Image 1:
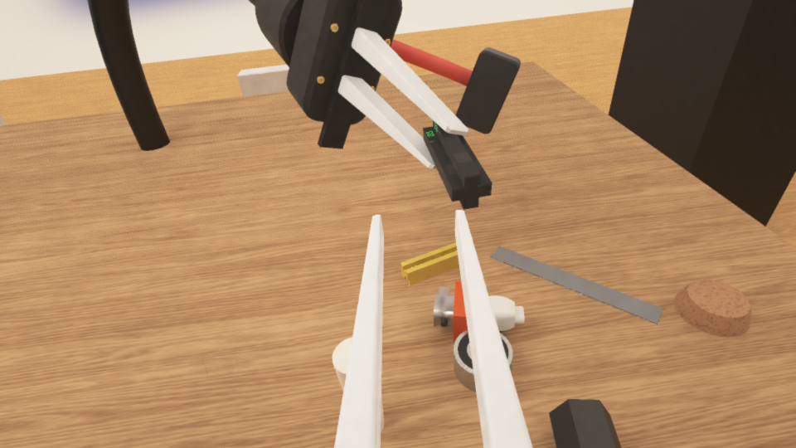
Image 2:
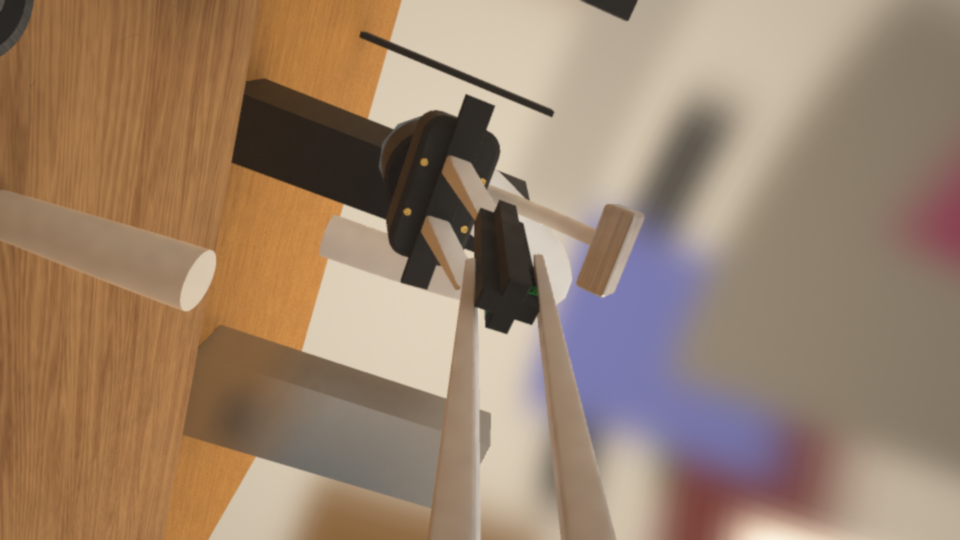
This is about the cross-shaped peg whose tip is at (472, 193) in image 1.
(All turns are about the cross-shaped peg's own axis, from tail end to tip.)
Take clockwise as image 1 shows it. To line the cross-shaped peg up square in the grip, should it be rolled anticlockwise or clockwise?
clockwise
